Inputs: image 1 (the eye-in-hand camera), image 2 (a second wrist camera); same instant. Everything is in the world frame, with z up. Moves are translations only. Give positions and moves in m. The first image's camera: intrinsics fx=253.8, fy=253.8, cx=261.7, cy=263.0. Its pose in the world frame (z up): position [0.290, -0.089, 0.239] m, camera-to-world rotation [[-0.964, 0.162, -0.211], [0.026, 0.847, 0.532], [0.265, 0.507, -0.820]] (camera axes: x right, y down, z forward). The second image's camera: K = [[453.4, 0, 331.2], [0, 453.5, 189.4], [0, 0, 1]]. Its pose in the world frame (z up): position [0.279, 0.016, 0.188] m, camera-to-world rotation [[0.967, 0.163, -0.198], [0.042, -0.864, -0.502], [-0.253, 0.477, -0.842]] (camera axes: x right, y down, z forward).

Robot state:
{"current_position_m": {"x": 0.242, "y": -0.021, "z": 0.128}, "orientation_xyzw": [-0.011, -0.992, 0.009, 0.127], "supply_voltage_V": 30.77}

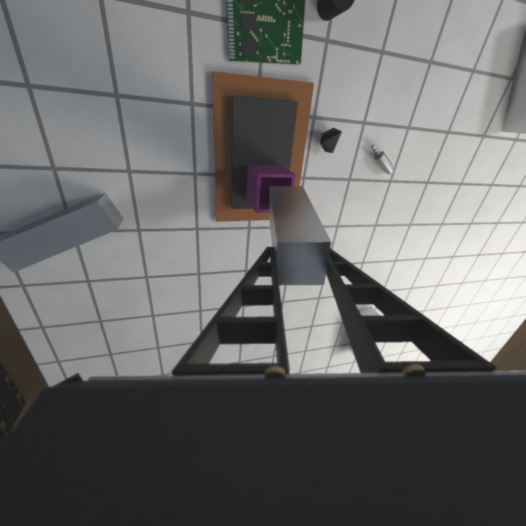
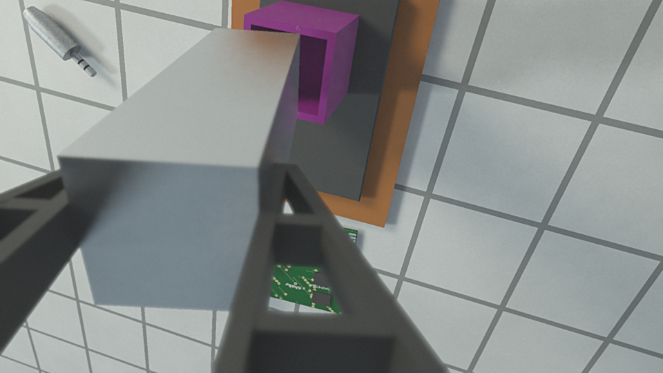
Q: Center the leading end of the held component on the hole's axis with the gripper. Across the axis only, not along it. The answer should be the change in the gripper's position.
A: {"x": 0.004, "y": -0.003, "z": 0.000}
